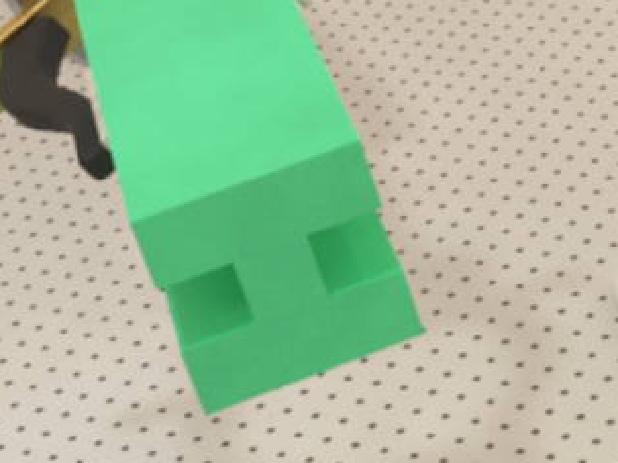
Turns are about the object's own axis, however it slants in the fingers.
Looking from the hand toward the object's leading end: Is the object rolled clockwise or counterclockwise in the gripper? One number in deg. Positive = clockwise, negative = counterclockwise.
-24

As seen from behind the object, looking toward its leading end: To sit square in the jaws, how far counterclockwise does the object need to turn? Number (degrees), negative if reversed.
-24
